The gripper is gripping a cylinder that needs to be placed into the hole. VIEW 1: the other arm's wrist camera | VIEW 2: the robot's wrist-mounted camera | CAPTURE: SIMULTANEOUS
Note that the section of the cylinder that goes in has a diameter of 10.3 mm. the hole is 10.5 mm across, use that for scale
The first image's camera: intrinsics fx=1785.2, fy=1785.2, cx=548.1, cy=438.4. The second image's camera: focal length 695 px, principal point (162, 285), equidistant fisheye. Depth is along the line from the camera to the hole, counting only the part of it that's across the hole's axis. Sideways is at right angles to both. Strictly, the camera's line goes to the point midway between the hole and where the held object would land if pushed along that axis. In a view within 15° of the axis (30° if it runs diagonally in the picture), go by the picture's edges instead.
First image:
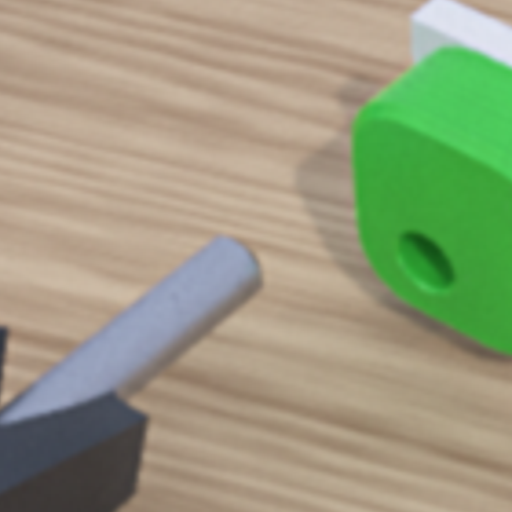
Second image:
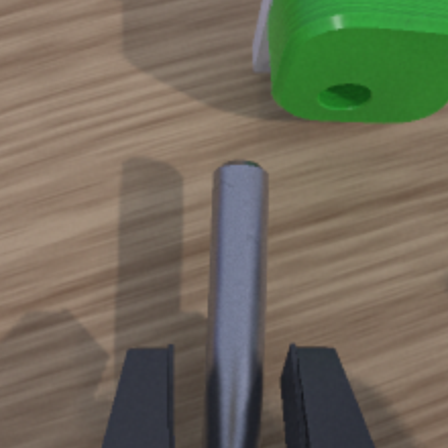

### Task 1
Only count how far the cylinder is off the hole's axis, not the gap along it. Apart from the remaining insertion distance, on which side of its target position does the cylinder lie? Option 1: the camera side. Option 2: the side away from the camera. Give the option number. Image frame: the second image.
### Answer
1

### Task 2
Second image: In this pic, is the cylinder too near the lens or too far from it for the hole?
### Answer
Too near

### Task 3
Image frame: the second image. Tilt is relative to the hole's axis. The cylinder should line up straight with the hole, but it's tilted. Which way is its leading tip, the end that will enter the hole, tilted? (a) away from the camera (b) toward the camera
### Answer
b

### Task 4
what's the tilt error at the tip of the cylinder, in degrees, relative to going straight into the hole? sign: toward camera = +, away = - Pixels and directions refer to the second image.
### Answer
+2°

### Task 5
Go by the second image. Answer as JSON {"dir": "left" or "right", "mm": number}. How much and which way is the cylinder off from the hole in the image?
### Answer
{"dir": "left", "mm": 20.9}

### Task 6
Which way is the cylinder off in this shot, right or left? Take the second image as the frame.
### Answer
It's off to the left.

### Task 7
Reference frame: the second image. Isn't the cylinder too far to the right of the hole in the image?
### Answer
No

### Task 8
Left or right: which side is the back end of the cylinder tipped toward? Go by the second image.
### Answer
Left

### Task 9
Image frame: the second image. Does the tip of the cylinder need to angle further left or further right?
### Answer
Further left

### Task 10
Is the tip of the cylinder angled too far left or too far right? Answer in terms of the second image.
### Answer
Too far right
